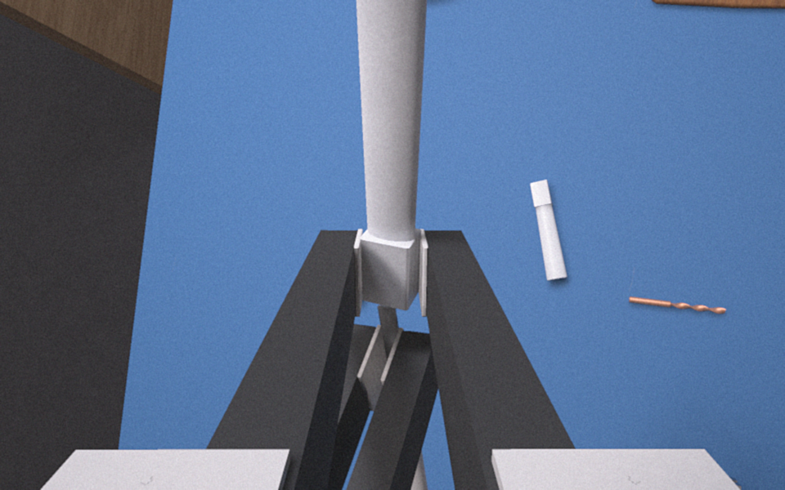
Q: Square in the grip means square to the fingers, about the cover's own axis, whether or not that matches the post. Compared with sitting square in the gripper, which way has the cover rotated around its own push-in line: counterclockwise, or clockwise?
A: It has rotated clockwise, by 21 degrees.

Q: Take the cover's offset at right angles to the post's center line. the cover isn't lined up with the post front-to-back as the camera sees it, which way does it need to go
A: back, away from the camera

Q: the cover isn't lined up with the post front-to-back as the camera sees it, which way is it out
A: forward, toward the camera

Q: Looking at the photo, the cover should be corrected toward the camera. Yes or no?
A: No

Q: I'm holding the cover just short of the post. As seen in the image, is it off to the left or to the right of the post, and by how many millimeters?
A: To the right, 2 mm

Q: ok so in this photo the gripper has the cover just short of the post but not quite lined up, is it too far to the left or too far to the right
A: too far to the right

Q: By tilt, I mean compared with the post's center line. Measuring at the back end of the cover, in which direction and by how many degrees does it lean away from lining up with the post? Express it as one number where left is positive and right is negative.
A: -7°

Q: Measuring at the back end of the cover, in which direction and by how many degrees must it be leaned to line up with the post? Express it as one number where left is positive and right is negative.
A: +7°
